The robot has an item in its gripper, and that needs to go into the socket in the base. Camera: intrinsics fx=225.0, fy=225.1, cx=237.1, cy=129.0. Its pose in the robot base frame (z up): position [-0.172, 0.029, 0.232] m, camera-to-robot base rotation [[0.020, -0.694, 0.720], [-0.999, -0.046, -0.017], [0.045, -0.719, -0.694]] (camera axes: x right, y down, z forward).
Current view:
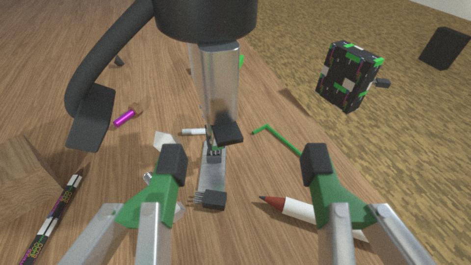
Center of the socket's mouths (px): (214, 152)
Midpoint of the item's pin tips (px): (215, 152)
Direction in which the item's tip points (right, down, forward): [-0.02, 0.72, 0.69]
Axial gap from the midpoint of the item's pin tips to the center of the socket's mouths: 3 mm
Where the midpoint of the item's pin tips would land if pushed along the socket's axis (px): (215, 154)

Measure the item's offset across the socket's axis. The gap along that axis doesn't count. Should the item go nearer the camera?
No

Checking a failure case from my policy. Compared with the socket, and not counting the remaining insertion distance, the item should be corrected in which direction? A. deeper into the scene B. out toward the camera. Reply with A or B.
A

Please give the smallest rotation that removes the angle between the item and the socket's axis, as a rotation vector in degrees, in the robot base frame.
[1, 0, 0]

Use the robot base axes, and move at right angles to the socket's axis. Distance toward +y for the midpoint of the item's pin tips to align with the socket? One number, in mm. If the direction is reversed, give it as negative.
+1

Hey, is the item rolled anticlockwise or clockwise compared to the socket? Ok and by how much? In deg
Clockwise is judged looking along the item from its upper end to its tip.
Unclear from this view: probably between 9 deg clockwise and 23 deg anticlockwise. A closer look or another angle would help.

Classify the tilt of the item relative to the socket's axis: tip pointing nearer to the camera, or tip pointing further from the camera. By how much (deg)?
Can't tell exactly from this view: somewhere between 28 deg nearer and 11 deg further. A closer look or another angle would help.

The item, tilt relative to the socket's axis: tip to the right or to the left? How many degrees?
Unclear from this view: probably between 33 deg left and 5 deg right. I'd look again from closer, or from another side.

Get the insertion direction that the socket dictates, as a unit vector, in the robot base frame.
[0.00, 0.00, -1.00]
